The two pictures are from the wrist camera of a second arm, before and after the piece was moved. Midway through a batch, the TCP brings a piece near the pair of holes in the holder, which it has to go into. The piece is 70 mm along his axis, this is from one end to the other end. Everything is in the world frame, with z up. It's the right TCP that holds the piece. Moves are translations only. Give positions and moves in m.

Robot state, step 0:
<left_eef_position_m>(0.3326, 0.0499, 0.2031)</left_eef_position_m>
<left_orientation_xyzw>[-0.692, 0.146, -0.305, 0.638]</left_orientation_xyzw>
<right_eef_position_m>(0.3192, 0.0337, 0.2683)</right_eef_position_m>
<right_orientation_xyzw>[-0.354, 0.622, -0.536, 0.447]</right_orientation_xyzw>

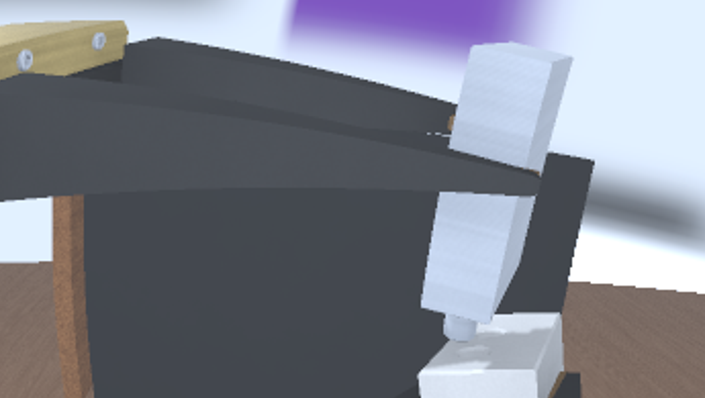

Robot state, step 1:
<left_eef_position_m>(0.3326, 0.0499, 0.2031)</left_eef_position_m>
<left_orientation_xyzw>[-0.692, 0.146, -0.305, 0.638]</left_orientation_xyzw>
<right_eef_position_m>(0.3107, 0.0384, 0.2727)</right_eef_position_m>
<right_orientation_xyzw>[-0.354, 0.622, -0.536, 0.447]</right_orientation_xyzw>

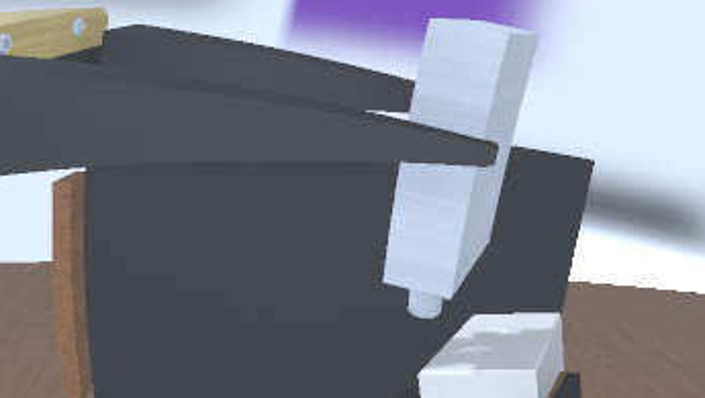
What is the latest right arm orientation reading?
[-0.354, 0.622, -0.536, 0.447]
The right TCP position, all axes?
(0.3107, 0.0384, 0.2727)
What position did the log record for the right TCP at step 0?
(0.3192, 0.0337, 0.2683)
